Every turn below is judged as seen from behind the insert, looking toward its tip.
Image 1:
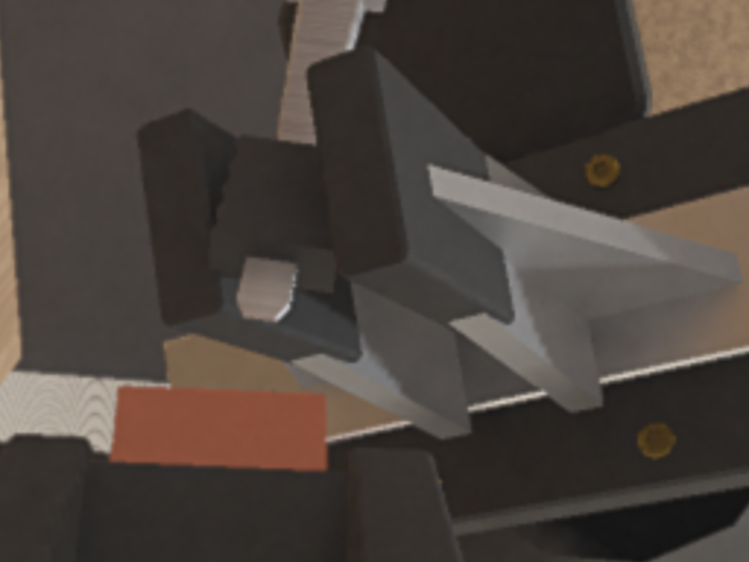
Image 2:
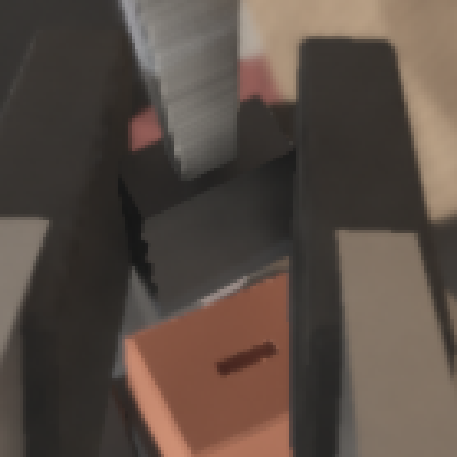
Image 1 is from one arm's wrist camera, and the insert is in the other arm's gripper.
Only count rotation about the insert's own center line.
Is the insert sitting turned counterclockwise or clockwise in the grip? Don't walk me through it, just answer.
Counterclockwise
